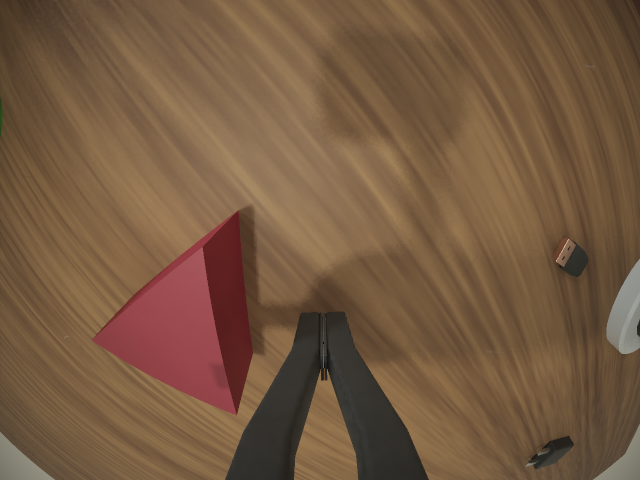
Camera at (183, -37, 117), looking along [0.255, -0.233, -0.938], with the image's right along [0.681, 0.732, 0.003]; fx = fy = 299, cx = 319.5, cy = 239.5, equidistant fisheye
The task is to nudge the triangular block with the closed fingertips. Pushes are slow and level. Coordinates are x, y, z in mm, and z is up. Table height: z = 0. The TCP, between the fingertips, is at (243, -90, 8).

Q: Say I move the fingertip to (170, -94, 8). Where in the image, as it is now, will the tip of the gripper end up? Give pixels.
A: (192, 215)

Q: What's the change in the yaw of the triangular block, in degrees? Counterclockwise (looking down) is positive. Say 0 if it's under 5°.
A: 37

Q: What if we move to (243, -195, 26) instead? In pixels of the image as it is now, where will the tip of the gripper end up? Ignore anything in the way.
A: (190, 431)
